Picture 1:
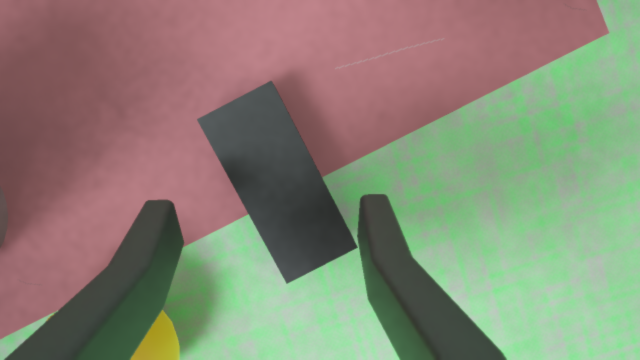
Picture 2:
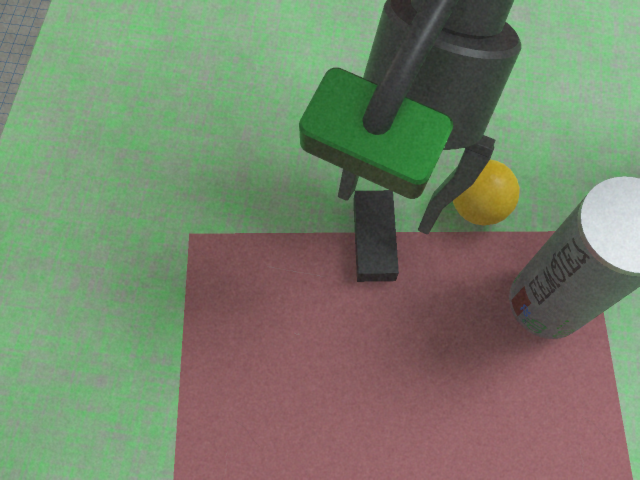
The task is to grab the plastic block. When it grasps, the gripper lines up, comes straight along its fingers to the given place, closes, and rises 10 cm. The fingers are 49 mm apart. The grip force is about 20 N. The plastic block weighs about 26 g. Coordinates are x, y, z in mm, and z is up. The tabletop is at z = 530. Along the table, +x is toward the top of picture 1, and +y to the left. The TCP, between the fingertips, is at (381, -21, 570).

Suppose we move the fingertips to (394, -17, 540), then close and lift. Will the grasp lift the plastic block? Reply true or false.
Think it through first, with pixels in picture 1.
Open fingertips: (193, 166) and (337, 162)
Their height above the table: 10 mm
Way in: clear.
The fingers overlap it by 13 mm from their tips.
Width at the pads: 37 mm
Once gripped, the pads press on it head-on.
Weight: about 26 g
Center of mass: (280, 182)
The pads can hold that.
Answer: true
